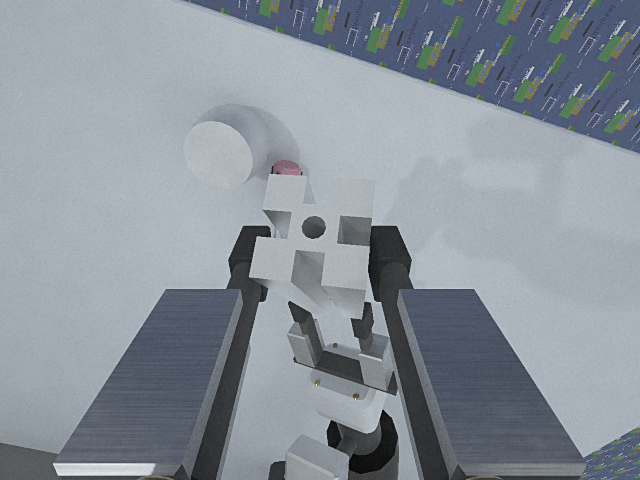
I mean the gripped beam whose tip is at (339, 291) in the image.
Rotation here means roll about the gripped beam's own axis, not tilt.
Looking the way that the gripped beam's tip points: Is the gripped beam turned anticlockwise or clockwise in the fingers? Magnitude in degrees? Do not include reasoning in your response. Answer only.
Clockwise, 7.4°
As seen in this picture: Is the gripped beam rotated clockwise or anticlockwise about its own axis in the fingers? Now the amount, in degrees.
Clockwise, 7.4°
